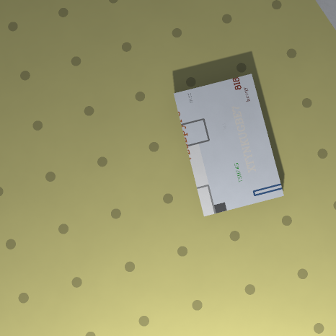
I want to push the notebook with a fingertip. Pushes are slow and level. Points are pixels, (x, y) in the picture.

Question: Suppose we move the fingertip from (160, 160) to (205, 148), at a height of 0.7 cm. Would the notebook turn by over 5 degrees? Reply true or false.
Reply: false
